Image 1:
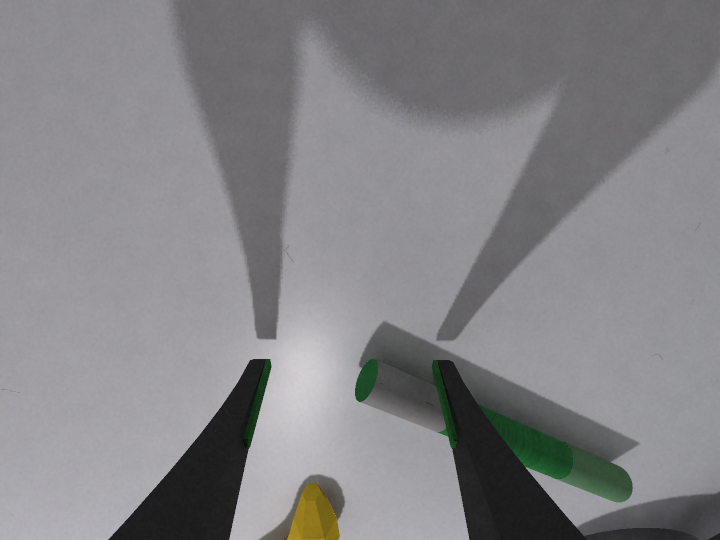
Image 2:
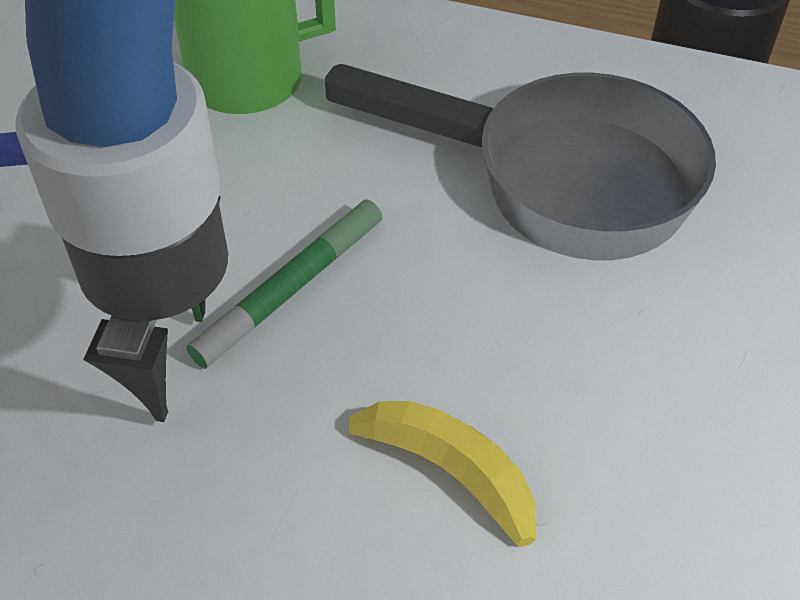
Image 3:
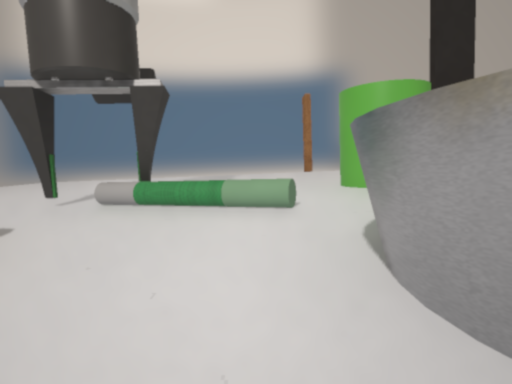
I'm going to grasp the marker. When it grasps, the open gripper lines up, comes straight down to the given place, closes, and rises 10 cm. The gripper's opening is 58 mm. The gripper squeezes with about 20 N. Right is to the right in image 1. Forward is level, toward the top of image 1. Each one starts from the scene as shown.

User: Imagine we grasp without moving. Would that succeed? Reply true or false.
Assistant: false

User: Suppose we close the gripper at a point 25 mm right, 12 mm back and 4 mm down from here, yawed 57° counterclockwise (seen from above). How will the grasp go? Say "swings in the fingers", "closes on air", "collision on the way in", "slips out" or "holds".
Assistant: holds

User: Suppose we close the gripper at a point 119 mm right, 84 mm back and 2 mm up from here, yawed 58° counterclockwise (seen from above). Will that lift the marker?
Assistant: Yes.

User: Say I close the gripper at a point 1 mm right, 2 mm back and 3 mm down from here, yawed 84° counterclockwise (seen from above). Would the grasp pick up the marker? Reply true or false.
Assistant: false

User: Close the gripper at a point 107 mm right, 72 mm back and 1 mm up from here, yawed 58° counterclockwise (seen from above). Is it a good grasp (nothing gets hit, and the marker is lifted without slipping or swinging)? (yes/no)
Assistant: yes

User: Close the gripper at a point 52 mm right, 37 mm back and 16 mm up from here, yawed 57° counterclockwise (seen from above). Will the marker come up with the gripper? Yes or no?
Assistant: No
